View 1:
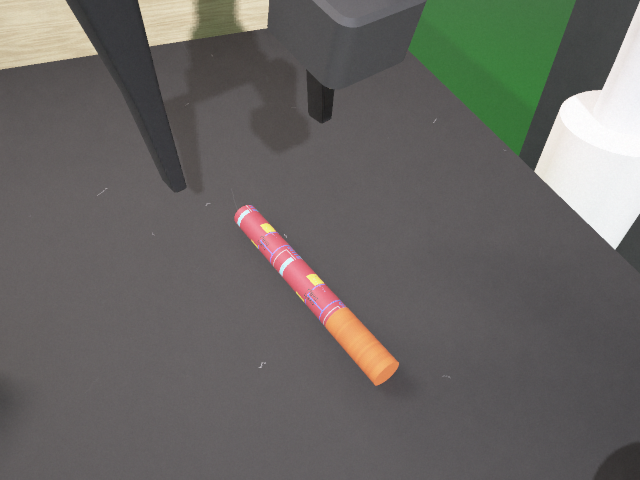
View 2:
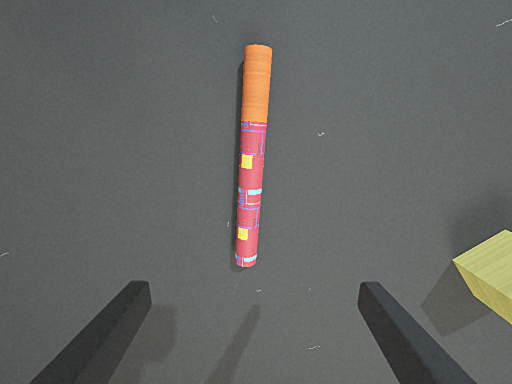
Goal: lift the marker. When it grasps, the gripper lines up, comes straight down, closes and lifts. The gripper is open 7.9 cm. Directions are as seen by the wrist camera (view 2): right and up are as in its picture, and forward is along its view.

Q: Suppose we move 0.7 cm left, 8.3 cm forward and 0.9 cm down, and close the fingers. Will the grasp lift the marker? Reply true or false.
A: true

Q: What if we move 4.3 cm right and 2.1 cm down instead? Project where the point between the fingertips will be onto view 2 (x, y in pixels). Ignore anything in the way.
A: [369, 348]

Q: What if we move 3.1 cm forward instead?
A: [255, 266]

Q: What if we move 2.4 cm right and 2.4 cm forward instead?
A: [304, 271]

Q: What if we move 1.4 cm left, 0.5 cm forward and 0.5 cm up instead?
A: [221, 275]

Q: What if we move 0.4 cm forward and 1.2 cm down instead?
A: [254, 317]
